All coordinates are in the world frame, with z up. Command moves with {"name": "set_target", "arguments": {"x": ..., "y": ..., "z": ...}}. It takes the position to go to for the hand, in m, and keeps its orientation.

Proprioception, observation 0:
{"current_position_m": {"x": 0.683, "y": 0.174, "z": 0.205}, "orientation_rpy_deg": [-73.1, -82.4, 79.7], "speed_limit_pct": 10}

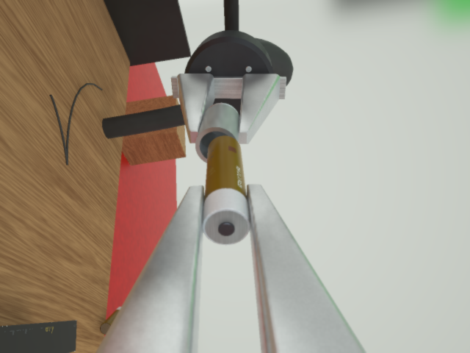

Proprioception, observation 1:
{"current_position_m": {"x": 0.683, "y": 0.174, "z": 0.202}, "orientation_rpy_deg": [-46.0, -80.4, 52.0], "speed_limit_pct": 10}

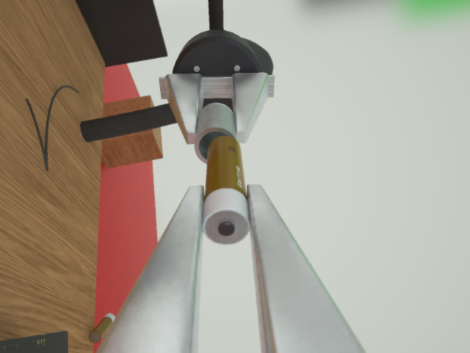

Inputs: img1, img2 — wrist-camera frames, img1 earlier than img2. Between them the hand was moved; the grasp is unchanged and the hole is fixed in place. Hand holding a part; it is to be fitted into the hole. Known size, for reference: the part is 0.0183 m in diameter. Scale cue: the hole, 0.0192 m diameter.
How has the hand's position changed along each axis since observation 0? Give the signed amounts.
{"x": 0.000, "y": 0.000, "z": -0.003}
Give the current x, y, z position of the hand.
{"x": 0.683, "y": 0.174, "z": 0.202}
